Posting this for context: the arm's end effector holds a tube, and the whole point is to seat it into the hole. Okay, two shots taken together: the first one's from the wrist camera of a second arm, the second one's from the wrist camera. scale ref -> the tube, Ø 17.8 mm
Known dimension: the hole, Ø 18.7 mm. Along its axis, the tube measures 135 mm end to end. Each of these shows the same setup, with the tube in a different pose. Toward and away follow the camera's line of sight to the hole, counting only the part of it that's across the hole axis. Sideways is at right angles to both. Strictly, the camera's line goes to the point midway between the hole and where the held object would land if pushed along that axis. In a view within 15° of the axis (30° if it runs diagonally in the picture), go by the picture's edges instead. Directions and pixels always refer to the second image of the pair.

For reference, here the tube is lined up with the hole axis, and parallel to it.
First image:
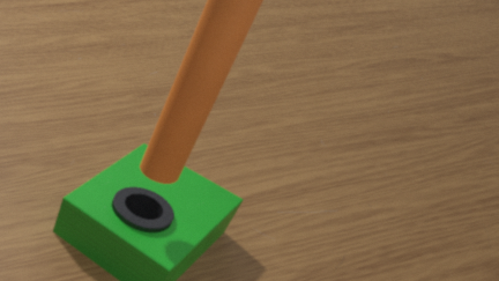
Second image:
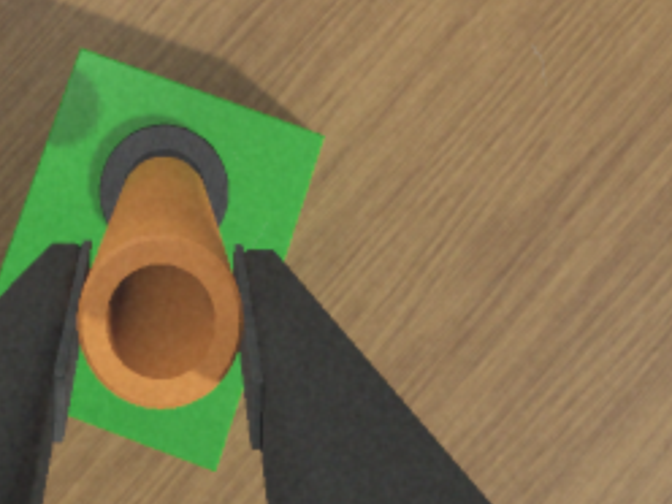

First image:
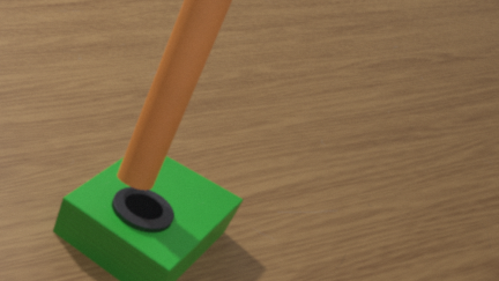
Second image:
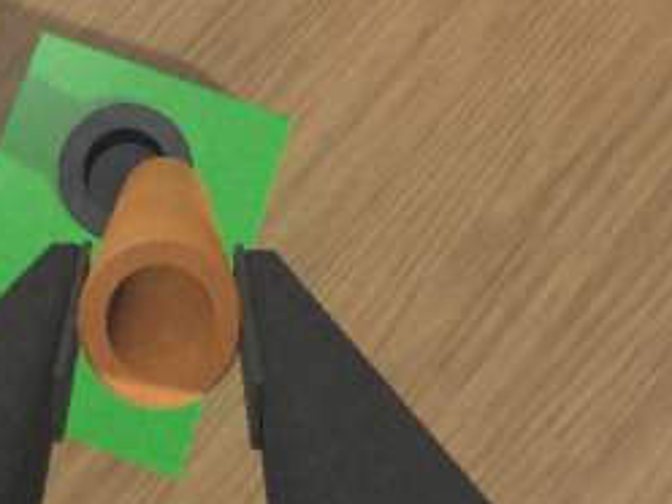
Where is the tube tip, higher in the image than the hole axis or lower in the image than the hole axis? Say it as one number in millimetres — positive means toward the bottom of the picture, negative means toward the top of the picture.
7.1
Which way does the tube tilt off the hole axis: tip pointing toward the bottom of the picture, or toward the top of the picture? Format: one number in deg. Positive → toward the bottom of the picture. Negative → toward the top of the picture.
-12
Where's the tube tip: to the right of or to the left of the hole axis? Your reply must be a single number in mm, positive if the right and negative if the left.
8.3

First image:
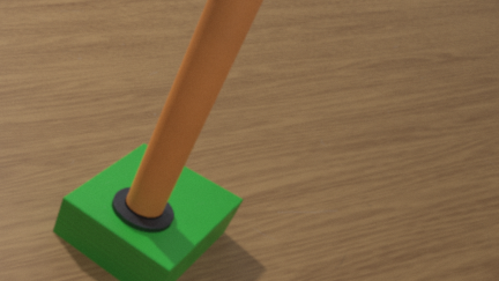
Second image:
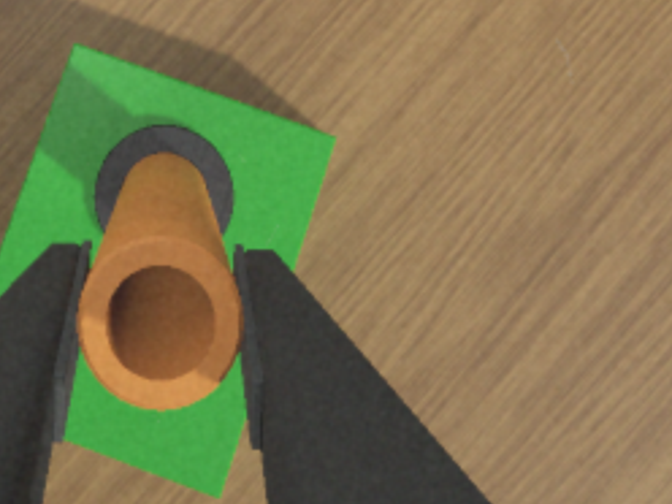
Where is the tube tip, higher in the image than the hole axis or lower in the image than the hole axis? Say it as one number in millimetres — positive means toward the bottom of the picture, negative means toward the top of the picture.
-0.1
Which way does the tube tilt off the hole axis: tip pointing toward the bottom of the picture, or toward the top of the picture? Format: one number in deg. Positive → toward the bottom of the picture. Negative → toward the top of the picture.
0
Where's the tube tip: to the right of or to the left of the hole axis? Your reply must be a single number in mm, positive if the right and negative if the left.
0.0

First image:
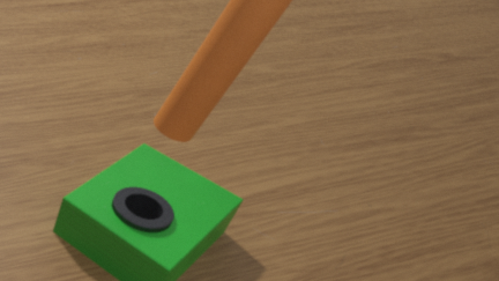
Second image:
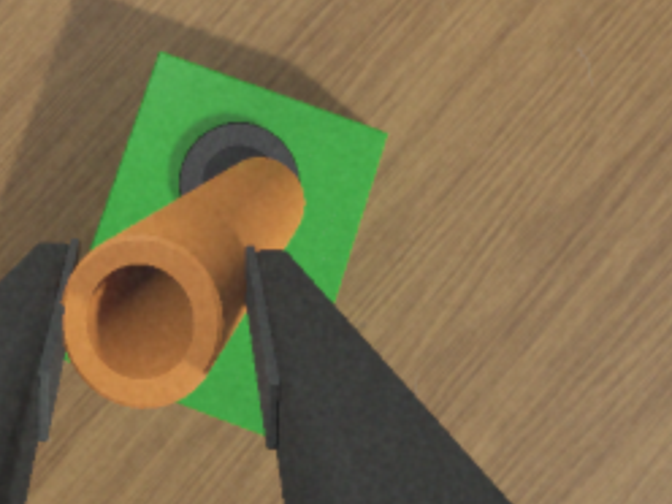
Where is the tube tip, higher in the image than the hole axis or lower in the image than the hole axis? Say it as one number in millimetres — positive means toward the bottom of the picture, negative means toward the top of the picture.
-0.4
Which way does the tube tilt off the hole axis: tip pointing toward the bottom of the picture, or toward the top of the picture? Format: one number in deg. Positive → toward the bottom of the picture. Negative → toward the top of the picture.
0
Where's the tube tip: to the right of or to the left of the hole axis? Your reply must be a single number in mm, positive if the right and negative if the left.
2.1

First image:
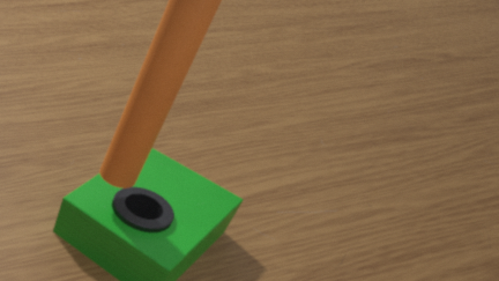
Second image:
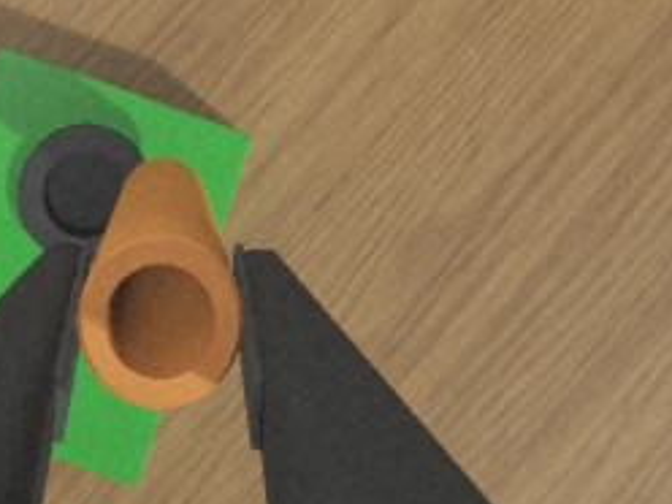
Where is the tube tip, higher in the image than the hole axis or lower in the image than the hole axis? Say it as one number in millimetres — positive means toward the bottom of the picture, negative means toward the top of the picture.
0.6
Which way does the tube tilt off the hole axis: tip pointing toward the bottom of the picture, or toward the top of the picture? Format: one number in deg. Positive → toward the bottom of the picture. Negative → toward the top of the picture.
-1
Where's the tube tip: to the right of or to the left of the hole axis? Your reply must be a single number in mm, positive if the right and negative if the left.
16.6

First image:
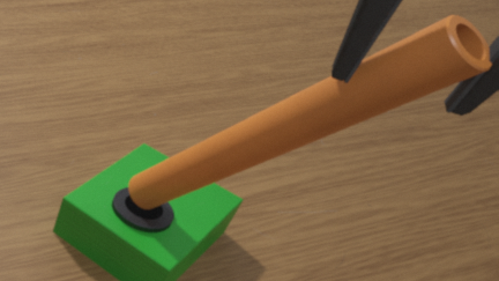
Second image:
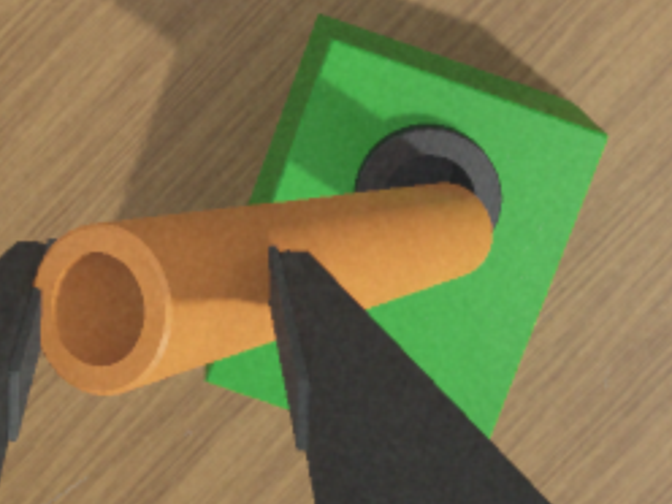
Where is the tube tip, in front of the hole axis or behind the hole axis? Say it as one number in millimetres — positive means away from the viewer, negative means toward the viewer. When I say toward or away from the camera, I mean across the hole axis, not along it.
4.9
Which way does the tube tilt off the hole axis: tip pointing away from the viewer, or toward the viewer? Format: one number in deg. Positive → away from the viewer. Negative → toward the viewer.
28
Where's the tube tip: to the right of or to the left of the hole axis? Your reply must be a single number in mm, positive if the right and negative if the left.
0.3
